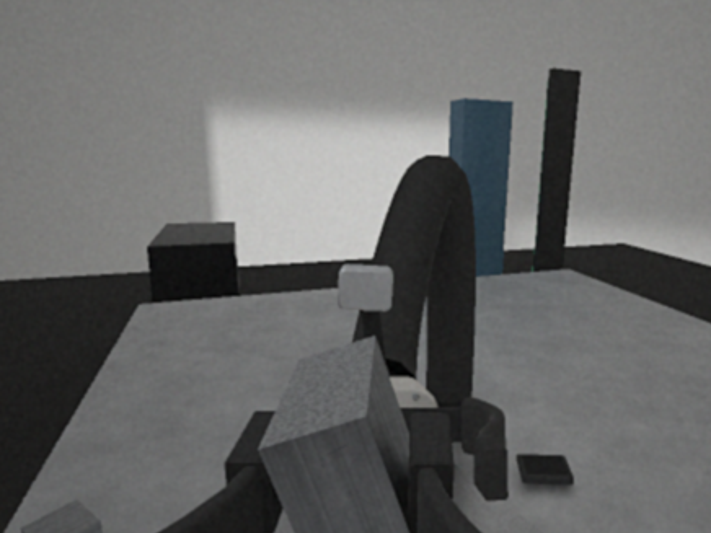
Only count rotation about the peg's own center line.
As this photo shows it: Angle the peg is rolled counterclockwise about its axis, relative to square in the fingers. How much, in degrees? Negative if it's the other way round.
+18

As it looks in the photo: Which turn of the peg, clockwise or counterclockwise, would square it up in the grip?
Clockwise

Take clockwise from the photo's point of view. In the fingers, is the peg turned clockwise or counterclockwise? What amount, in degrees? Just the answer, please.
18° counterclockwise
